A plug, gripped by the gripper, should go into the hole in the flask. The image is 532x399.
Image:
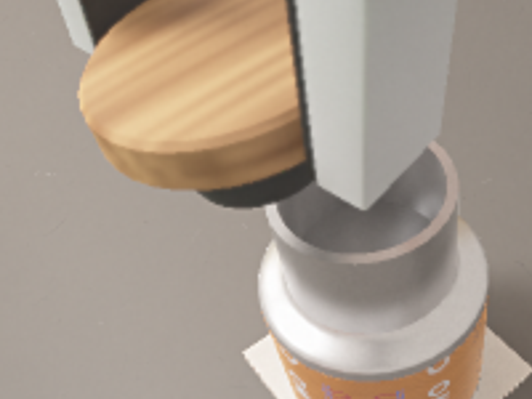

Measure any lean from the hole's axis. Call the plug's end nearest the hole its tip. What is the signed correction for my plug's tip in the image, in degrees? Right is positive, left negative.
-3°
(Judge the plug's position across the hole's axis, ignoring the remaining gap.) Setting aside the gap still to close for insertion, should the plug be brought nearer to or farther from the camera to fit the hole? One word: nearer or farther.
farther
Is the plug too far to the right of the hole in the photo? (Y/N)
N
